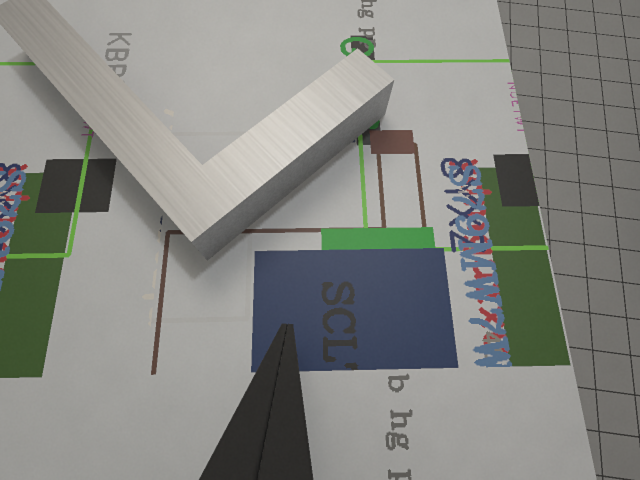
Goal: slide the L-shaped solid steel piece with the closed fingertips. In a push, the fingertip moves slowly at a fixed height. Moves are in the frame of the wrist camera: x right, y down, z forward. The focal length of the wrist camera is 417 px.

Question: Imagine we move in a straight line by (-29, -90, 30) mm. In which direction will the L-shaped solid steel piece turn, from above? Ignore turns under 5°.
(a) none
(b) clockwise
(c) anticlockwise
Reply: c

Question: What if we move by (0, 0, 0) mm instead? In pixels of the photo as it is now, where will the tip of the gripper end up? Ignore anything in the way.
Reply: (287, 335)

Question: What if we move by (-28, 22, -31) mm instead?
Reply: (188, 431)
